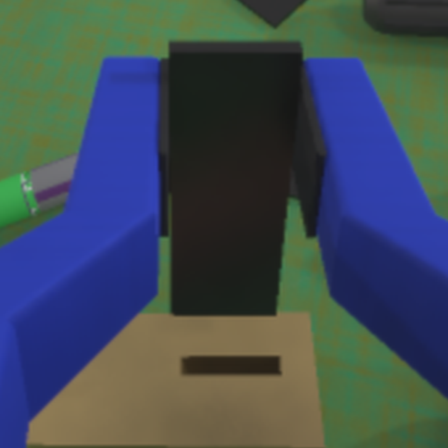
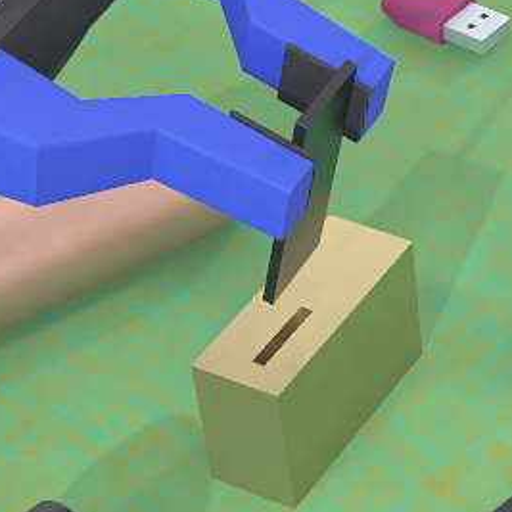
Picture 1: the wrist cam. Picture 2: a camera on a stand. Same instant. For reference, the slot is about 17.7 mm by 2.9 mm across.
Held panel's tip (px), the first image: (222, 310)
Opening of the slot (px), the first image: (230, 365)
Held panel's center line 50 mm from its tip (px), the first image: (234, 70)
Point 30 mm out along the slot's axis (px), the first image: (218, 319)
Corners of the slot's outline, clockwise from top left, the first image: (180, 356), (280, 356), (281, 375), (180, 375)
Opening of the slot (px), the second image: (282, 335)
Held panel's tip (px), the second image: (291, 272)
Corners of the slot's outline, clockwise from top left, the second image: (301, 306), (313, 310), (264, 366), (251, 361)
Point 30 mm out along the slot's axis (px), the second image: (265, 216)
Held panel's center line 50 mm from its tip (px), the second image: (324, 107)
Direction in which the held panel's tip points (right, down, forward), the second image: [-0.23, 0.52, 0.82]
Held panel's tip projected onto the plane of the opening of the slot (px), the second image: (300, 342)
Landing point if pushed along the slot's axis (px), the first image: (229, 338)
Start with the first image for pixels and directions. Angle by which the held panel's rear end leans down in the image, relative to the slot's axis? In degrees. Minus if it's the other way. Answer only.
-18
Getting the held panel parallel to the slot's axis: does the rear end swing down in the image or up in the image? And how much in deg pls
Down, 18°
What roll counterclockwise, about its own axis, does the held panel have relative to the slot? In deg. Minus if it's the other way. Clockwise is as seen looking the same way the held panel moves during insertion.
2
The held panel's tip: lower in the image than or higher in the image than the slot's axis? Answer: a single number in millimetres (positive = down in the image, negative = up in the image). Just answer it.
-4
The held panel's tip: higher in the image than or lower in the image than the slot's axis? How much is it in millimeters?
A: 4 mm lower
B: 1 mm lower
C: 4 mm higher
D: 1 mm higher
C
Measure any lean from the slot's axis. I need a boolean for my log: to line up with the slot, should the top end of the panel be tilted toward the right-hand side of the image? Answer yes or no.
no
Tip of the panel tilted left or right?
Left
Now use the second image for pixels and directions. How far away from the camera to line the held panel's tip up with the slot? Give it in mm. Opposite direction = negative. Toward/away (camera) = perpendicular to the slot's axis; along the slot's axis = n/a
3
